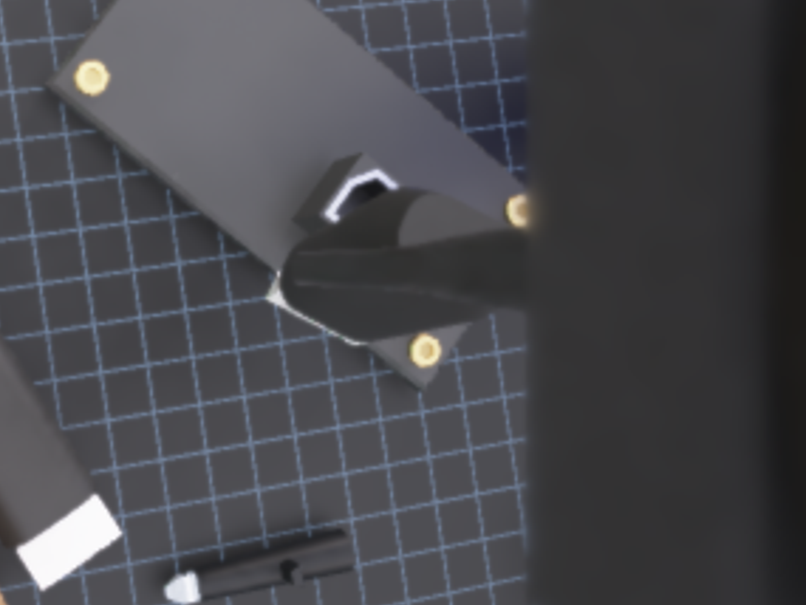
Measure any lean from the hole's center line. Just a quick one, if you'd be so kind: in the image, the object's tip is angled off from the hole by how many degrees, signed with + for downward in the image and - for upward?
+6.9°
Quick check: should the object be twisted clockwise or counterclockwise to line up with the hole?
clockwise
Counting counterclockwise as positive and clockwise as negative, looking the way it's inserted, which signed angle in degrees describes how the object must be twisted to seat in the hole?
-9.1°
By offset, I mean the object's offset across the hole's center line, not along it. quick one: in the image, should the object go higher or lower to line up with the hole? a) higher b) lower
a
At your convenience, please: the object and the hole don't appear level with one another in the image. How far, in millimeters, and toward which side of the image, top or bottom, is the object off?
Toward the bottom, 11.6 mm
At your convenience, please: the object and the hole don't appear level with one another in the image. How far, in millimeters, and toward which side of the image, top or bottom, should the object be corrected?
Toward the top, 11.6 mm
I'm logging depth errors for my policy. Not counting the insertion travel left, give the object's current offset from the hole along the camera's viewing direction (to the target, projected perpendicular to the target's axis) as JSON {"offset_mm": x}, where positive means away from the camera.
{"offset_mm": -16.4}
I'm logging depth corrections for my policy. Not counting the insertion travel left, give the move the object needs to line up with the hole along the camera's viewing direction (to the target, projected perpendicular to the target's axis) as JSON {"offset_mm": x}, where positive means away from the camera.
{"offset_mm": 16.4}
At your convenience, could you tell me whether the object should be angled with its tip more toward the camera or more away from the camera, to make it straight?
Toward
